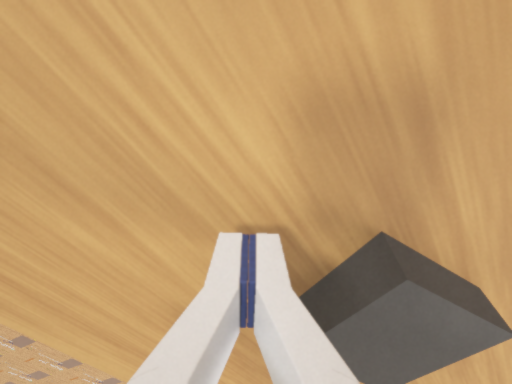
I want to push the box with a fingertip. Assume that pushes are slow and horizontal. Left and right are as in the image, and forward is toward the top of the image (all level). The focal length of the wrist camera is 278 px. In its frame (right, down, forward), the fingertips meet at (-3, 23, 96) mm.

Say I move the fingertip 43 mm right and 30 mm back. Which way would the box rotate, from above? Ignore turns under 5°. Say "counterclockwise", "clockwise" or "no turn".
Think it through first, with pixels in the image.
The push goes from (248, 258) to (354, 307).
In the image, it goes mostly right.
The center of mass is at (385, 322). Projected to the push's height, it's at (387, 327).
The push's line passes through the center of mass.
Pushing right, through the center of mass, slides it with almost no turn.
Answer: no turn
